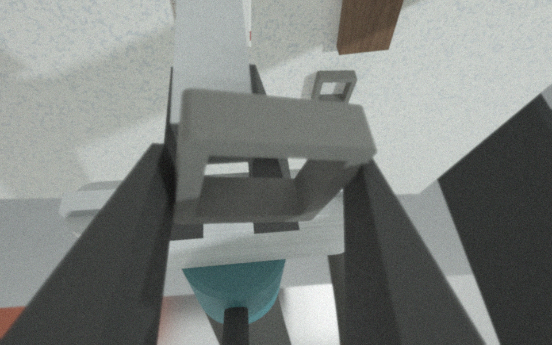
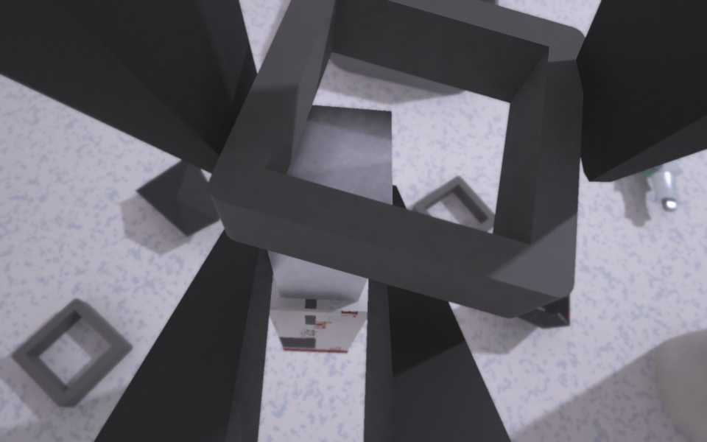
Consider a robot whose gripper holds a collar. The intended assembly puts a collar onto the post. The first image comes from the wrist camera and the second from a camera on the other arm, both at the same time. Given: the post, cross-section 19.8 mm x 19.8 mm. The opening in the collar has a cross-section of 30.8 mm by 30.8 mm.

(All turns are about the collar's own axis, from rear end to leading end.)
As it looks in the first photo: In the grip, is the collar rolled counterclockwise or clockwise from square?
Clockwise
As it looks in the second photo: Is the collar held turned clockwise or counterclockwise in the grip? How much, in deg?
13° clockwise
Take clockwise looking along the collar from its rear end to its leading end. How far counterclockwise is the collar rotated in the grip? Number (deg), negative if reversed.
-13
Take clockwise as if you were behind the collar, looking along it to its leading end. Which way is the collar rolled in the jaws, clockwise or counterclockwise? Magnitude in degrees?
13° clockwise
